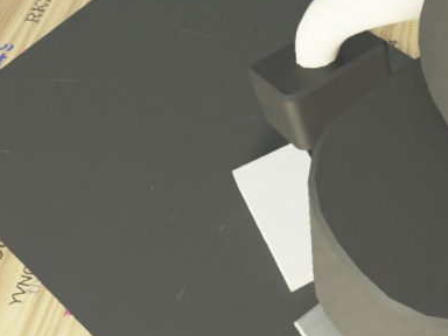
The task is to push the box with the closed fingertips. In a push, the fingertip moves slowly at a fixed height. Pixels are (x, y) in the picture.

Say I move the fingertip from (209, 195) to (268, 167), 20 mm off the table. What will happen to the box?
It slides, and turns clockwise by about 30° (seen from above).
